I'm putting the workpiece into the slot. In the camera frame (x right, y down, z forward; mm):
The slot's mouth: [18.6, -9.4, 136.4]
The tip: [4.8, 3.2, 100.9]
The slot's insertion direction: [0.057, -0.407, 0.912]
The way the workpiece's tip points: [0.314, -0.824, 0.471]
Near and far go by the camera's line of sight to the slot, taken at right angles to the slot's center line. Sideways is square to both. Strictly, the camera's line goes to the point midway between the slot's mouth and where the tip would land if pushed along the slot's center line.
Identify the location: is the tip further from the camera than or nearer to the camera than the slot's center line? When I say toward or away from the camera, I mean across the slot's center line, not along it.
nearer

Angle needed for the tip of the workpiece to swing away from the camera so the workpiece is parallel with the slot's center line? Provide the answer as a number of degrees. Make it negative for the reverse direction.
34

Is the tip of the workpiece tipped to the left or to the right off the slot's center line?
right

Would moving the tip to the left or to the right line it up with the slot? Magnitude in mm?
right, 11 mm
